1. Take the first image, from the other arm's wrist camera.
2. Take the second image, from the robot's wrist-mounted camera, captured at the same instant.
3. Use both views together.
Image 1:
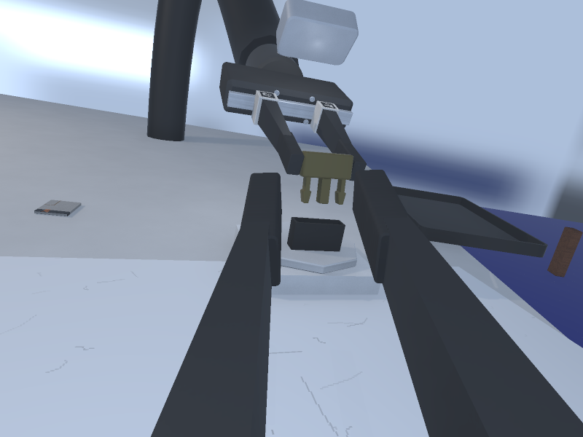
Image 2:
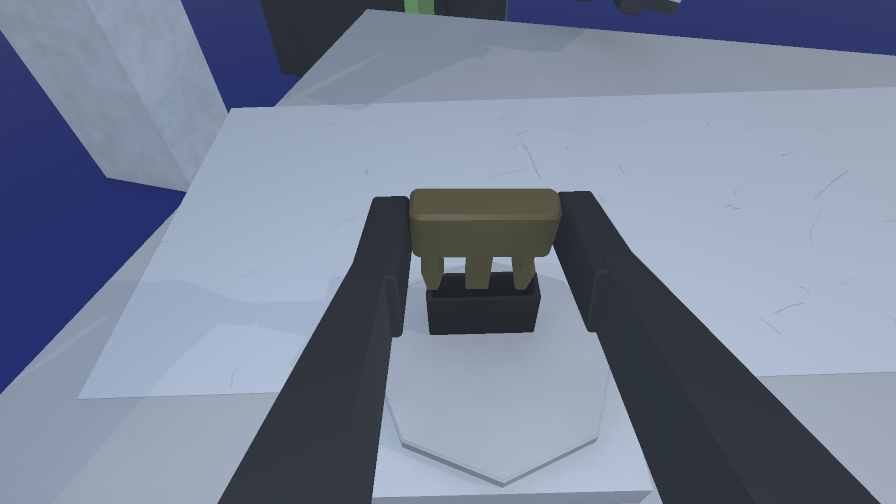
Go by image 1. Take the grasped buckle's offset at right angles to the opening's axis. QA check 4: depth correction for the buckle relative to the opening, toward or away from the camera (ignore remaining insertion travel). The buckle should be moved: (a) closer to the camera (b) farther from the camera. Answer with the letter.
a
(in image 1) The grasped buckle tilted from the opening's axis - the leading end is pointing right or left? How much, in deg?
4° right
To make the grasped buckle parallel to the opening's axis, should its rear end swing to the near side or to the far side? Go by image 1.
Near side
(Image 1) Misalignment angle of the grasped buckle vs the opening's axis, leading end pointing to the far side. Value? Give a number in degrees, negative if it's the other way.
-5
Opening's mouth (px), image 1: (318,221)
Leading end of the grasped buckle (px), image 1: (322,202)
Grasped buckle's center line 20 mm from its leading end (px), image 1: (325,174)
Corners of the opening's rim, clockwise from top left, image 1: (293,217), (338,220), (343,224), (297,221)
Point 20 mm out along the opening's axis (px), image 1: (323,193)
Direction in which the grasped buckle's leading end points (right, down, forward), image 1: [-0.09, 0.97, 0.21]
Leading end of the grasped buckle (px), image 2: (476,279)
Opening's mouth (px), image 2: (482,285)
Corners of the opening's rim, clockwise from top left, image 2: (430,277), (532,274), (536,295), (430,298)
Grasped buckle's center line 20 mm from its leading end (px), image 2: (481,239)
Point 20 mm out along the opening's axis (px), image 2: (484,244)
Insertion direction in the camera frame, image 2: [0.02, 0.67, 0.75]
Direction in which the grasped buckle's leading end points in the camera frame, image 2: [-0.02, 0.59, 0.81]
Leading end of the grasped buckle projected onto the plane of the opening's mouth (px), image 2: (475,302)
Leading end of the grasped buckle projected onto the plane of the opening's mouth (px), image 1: (319,218)
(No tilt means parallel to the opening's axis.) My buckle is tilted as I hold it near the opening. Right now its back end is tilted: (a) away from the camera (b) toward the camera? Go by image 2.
b
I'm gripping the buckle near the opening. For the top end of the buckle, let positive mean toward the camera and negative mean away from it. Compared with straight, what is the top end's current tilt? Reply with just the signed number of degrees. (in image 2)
6
